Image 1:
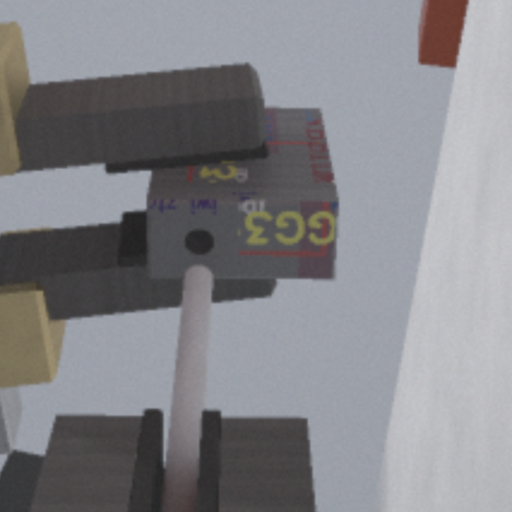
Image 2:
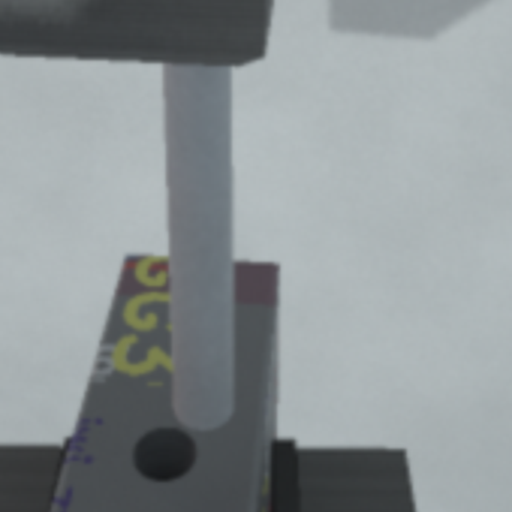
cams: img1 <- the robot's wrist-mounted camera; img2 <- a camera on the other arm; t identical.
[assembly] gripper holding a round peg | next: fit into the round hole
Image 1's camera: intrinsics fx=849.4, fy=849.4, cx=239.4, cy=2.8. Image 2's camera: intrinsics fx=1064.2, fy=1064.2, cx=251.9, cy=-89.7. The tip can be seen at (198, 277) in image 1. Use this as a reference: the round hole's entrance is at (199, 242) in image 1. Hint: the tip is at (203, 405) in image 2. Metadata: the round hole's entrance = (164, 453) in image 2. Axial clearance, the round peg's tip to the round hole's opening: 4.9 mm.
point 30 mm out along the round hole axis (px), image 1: (187, 383)
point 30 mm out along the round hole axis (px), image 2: (151, 103)
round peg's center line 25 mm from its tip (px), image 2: (198, 106)
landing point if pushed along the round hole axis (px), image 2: (204, 455)
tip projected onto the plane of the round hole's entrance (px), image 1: (200, 258)
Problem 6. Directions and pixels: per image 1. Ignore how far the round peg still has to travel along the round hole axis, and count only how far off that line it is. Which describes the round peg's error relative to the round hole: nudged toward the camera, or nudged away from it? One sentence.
It's nudged away from the camera.
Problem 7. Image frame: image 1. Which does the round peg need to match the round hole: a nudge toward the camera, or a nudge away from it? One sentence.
It needs a nudge toward the camera.
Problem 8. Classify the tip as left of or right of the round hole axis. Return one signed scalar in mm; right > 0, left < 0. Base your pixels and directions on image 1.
0
